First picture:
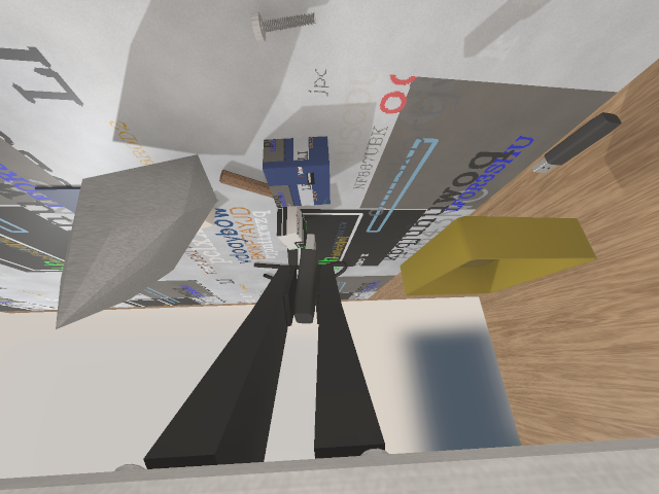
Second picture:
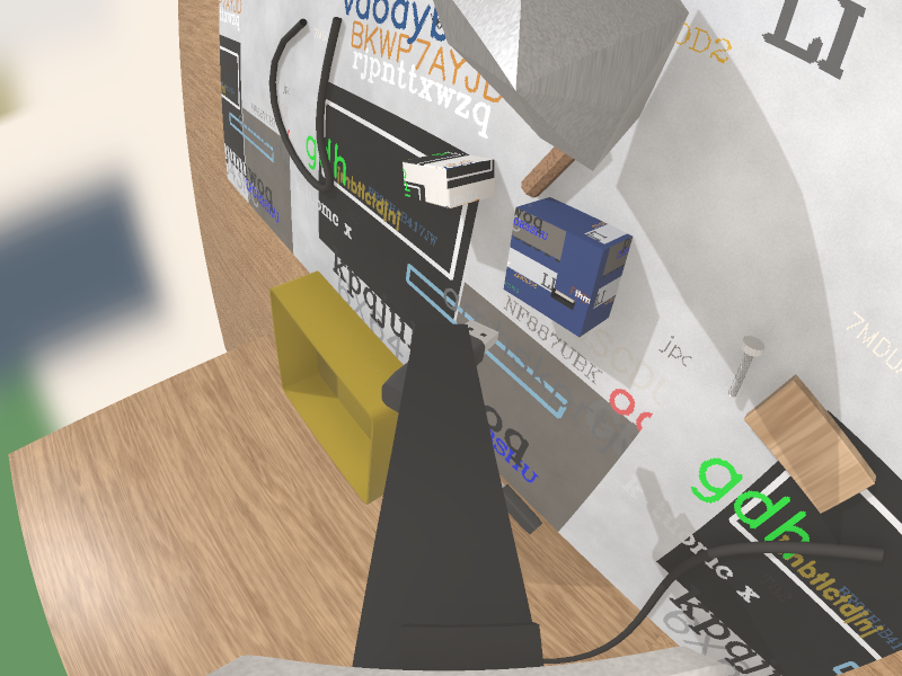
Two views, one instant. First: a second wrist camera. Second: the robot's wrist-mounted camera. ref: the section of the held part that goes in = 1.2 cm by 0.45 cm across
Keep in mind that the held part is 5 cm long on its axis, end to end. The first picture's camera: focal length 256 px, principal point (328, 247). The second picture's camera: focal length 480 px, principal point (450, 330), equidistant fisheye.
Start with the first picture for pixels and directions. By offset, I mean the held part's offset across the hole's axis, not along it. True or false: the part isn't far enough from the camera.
False
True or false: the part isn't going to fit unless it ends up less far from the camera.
True
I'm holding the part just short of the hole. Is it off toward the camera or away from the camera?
It's off away from the camera.
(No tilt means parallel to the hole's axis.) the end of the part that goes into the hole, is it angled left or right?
right
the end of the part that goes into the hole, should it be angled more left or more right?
left
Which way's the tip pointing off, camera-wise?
Away from the camera.
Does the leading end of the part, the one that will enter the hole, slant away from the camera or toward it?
away
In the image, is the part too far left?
Yes
